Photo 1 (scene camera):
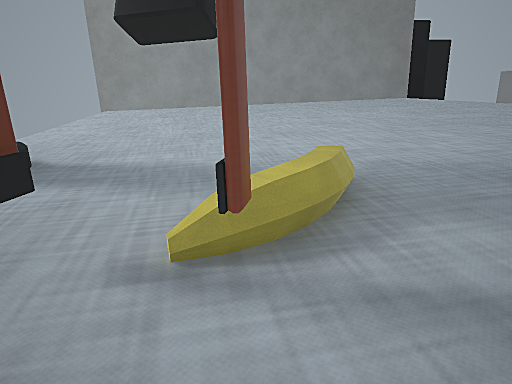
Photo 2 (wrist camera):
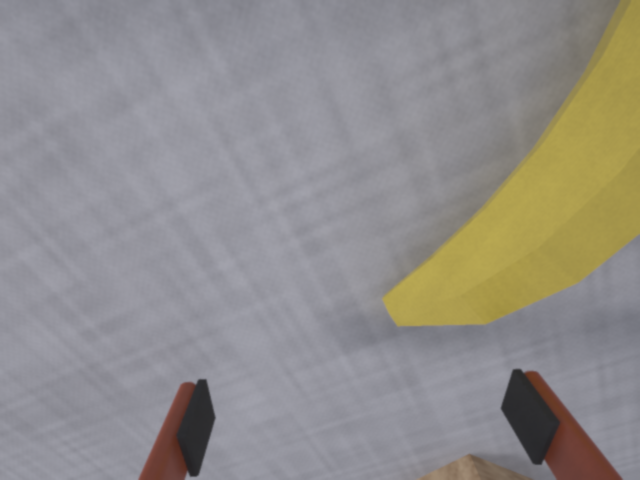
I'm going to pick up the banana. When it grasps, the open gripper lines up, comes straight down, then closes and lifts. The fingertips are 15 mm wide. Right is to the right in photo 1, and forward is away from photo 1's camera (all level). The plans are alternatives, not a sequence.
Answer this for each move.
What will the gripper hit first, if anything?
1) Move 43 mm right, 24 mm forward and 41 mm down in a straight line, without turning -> The table
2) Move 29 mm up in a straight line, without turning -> Nothing
